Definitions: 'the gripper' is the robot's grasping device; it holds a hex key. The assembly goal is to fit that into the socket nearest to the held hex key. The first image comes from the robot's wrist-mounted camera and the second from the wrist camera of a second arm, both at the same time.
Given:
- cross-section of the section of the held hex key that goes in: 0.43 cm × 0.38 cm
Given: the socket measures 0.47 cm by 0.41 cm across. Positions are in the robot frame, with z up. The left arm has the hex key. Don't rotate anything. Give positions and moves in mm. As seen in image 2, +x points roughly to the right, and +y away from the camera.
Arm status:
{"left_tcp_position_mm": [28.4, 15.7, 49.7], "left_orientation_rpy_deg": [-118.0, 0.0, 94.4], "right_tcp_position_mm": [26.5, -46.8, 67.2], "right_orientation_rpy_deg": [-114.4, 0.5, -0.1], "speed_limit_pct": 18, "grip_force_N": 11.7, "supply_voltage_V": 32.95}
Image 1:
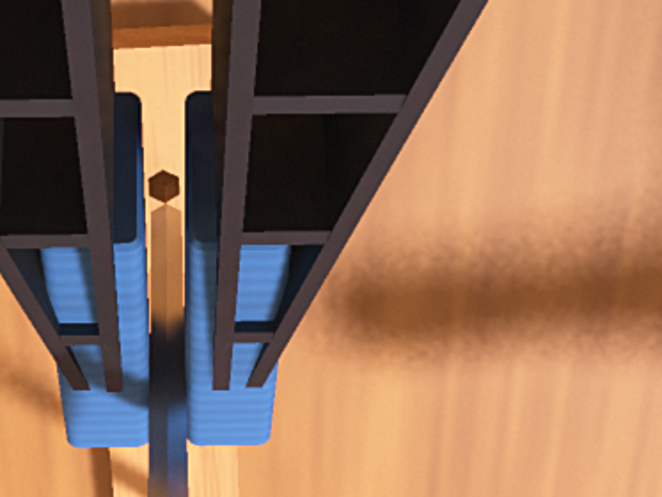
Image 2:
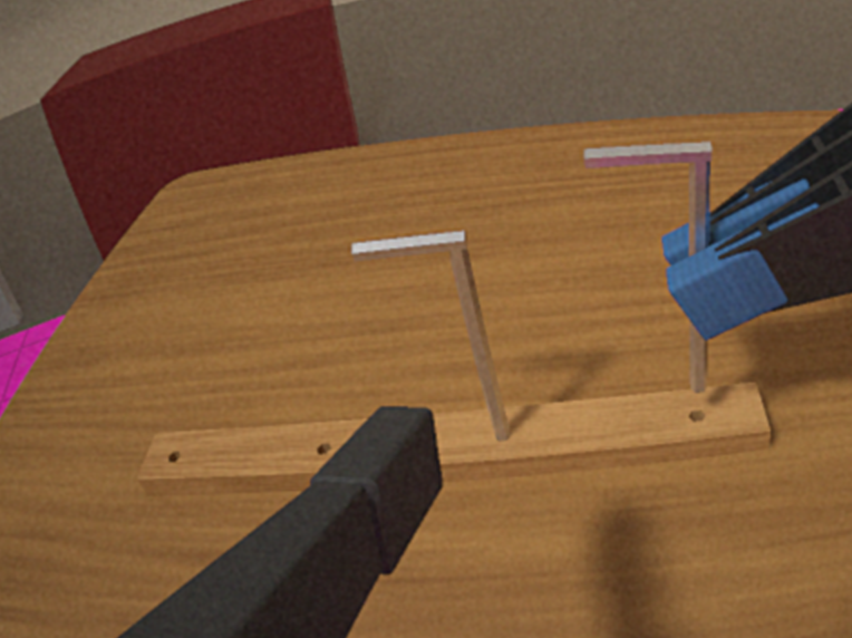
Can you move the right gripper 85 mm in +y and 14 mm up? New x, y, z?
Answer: [26.5, 38.2, 81.2]

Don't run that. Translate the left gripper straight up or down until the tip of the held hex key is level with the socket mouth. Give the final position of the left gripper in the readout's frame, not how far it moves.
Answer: [28.4, 15.7, 39.3]
